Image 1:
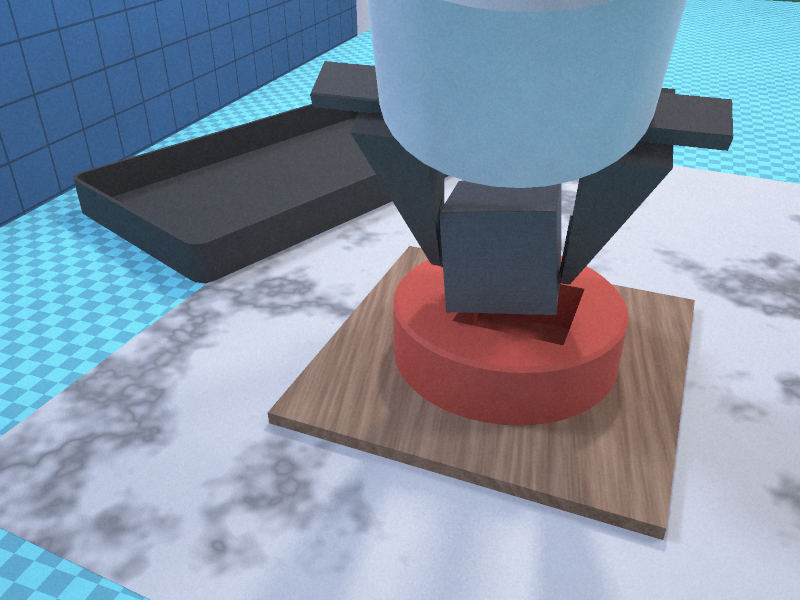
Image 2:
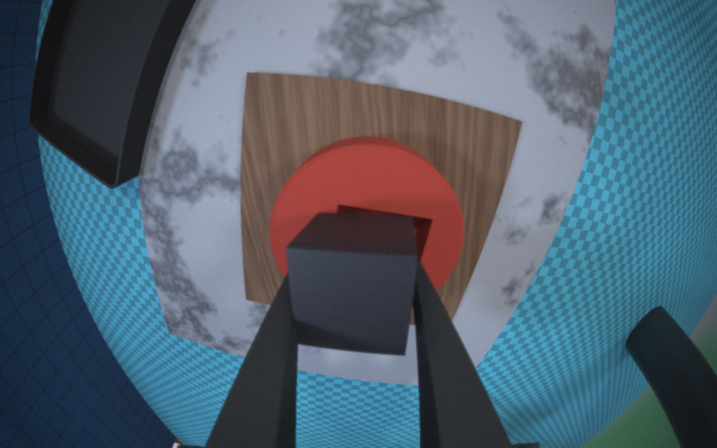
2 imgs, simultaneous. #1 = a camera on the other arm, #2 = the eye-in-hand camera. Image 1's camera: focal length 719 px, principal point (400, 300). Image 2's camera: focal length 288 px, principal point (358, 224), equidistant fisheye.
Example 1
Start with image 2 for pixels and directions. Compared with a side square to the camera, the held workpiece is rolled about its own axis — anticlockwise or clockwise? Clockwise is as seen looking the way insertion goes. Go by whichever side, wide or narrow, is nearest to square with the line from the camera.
anticlockwise

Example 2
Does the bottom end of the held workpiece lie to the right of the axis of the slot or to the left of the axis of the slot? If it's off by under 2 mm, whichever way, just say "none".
left

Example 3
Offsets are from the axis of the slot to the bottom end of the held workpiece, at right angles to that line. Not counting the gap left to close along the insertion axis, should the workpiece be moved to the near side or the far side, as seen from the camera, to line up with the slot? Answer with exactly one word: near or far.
far

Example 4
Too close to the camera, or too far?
Too close.

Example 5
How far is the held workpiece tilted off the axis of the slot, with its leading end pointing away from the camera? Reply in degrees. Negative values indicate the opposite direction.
7

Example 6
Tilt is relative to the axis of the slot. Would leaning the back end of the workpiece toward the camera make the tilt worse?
Yes

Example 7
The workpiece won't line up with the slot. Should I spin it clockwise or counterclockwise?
Spin it 9° clockwise.
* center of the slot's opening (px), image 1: (520, 304)
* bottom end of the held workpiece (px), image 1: (506, 291)
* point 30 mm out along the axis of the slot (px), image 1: (527, 240)
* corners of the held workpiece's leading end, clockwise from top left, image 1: (463, 271), (561, 272), (556, 315), (446, 312)
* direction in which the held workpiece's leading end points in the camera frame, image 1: [0.09, 0.91, 0.41]
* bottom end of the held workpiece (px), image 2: (364, 257)
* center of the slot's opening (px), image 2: (377, 253)
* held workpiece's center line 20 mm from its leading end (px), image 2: (358, 277)
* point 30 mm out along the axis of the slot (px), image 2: (379, 291)
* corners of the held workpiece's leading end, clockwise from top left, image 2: (318, 212), (412, 216), (405, 298), (322, 291)
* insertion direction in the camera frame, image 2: [0.03, -0.43, 0.90]
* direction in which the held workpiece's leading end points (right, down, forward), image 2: [0.14, -0.32, 0.94]
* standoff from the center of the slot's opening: 5.0 mm
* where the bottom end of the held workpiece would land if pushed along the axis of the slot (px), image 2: (364, 252)
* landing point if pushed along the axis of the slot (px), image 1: (505, 301)

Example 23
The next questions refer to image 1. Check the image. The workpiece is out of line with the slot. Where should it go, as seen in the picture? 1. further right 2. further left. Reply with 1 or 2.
1
